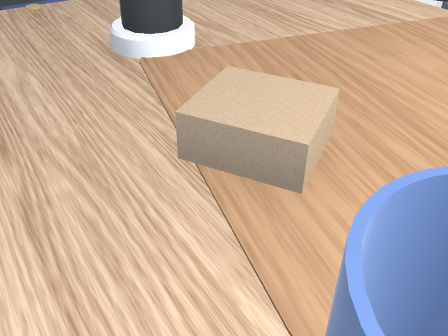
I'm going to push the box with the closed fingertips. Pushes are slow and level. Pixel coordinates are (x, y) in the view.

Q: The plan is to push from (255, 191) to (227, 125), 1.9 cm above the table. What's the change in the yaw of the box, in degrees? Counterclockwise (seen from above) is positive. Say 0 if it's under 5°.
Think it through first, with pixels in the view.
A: In the view, it goes mostly up.
The center of mass is at (260, 122).
The push's line passes left of the center of mass.
Pushing up, left of the center of mass, turns it clockwise.
Answer: -22
